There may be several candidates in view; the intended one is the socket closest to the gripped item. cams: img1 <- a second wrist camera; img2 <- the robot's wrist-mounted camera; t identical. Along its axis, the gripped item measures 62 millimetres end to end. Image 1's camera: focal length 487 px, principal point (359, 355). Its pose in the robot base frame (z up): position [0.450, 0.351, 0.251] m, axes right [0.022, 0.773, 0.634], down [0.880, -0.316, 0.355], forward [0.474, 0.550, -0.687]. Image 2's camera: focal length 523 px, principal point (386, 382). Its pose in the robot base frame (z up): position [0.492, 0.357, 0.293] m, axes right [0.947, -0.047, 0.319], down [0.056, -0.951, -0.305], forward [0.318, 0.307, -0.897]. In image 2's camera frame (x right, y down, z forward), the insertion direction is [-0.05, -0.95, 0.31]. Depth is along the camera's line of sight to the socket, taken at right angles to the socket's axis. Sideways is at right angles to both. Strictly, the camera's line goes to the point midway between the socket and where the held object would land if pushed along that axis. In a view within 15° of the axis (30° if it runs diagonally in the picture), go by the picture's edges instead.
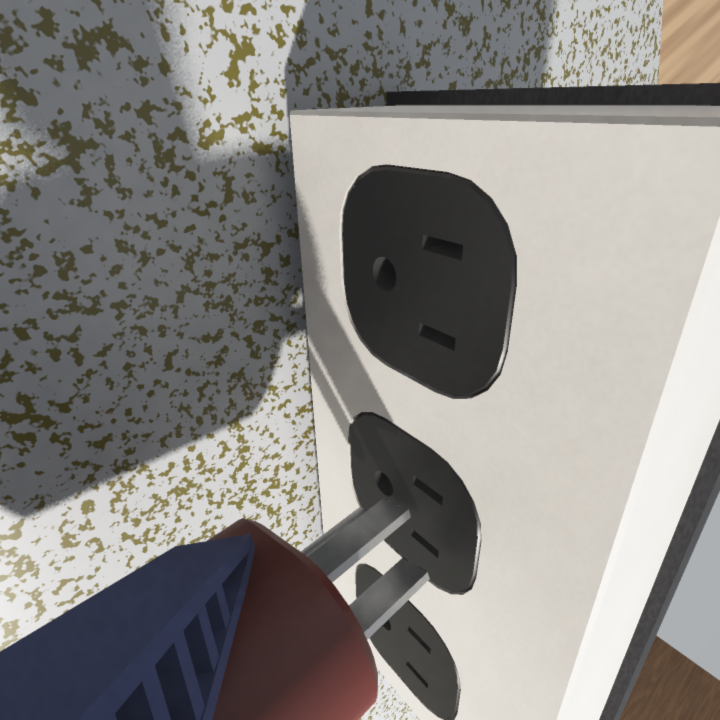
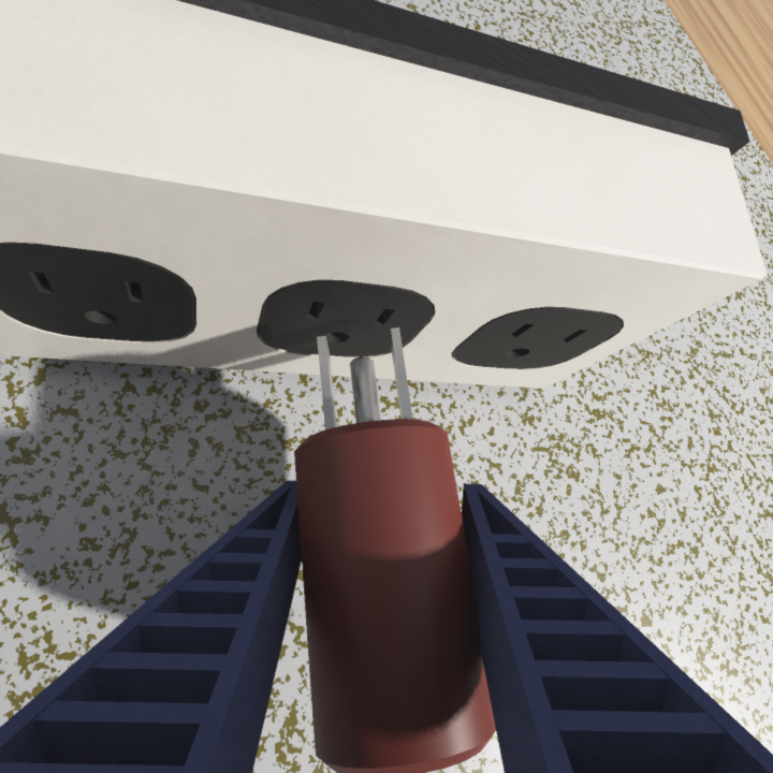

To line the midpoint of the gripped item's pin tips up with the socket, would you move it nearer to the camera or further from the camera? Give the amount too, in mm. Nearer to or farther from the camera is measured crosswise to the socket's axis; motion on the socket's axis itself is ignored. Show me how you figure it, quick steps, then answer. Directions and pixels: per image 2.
Image 2: tip at (360, 348), socket at (343, 325)
Image 1: tip at (388, 527), socket at (405, 501)
Let g be the gap along the axis, d the offset away from image 2's camera, and s the offset to the right in image 2
s ≈ 3.0 mm
In image 2 it looks 4.4 mm out along the axis: 0.91 g + 0.41 d - 0.01 s = 4.4
In image 1 it looks 2.1 mm across the axis (down is positive): -0.63 d + 0.78 s = 2.1
Solving: g = 4.7 mm, d = 0.4 mm
Final answer: nearer, 0.4 mm
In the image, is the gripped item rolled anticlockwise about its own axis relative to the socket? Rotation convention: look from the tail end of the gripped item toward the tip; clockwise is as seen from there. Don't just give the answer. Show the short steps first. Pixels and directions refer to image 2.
Across its tip, its midline runs from (322, 353) to (397, 344)
Matched to the socket, that would run from (322, 348) to (395, 349)
So it's rolled about 18° anticlockwise
Final answer: yes
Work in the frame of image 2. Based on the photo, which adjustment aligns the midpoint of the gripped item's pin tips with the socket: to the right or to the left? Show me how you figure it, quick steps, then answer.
Tip at (360, 348), socket at (343, 325)
Gap along the axis ≈ 4.7 mm
Pushed straight in, it lands at (359, 325)
Its miss has a component of 15.8 px to the right
Scale that way ≈ 5.32 px/mm
Offset = 15.8 / 5.32 = 3.0 mm
Final answer: left
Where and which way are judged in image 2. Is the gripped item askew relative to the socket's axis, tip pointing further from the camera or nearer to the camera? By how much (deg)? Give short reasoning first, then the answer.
Tip at (360, 348)
50 mm back along its center line: (395, 644)
If it were straight, that would be at (370, 645)
The difference has a component of 1.4 px nearer to the camera
At about 1.11 px/mm, that's 1.4 / 1.11 = 1.3 mm
Its tail end leans asin(1.3 / 50) = 1° that way, so its tip points further from the camera
Final answer: further, 1°
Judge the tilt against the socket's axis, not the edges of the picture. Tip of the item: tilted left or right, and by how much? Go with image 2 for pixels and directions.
Left by 4°
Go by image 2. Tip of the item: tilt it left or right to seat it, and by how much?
Right by 4°
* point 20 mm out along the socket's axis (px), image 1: (314, 561)
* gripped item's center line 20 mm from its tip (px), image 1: (297, 601)
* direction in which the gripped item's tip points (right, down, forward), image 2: [-0.13, -0.94, 0.32]
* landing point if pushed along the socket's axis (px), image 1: (406, 514)
